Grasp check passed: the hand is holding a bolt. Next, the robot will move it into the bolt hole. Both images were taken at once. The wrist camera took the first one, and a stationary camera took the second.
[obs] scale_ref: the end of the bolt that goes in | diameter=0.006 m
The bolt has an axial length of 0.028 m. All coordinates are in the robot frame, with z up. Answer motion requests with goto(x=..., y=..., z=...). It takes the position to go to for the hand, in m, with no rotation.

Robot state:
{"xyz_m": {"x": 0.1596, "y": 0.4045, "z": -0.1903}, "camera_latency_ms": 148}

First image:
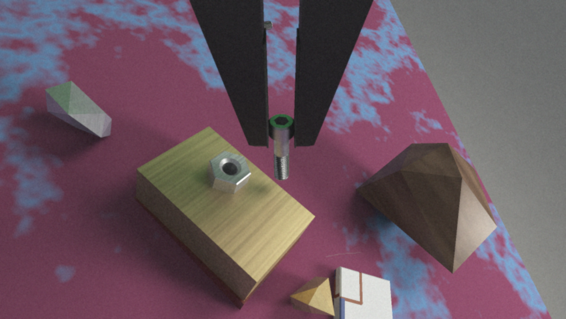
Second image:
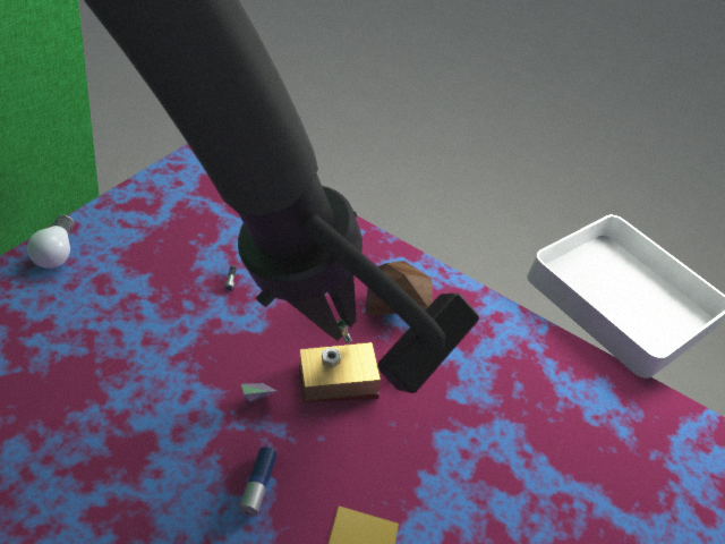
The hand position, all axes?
{"x": 0.1596, "y": 0.4045, "z": -0.1903}
